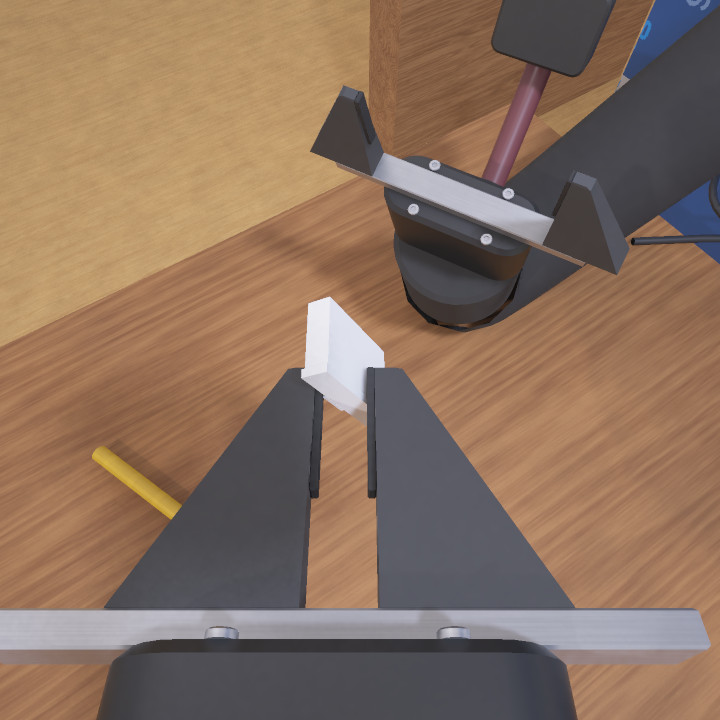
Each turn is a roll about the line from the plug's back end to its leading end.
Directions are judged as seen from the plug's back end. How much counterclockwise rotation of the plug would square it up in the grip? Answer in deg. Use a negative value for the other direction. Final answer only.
-28
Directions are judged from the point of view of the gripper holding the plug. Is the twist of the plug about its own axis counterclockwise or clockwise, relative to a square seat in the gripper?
counterclockwise
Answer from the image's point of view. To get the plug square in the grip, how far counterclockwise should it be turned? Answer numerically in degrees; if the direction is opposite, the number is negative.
-28
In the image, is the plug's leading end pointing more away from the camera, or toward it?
away
